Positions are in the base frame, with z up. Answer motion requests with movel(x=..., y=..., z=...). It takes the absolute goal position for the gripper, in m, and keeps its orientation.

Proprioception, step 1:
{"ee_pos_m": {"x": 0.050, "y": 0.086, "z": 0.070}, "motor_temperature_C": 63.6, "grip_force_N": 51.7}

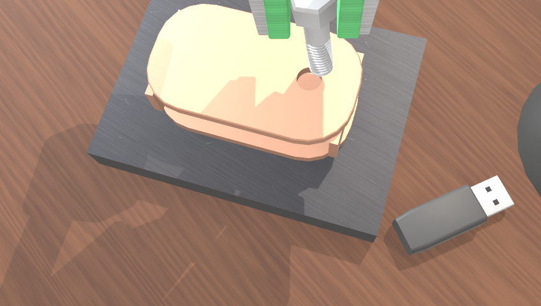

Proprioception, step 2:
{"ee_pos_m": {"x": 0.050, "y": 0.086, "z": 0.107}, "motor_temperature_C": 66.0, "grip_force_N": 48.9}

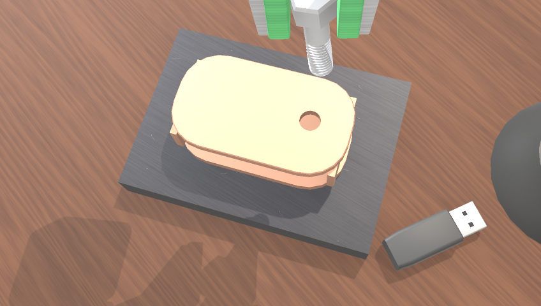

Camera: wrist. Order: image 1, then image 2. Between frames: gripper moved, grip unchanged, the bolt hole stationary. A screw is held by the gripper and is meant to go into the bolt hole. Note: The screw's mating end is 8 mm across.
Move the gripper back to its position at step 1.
movel(x=0.050, y=0.086, z=0.070)

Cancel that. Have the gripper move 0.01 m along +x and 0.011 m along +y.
movel(x=0.060, y=0.097, z=0.107)

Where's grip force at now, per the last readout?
48.9 N
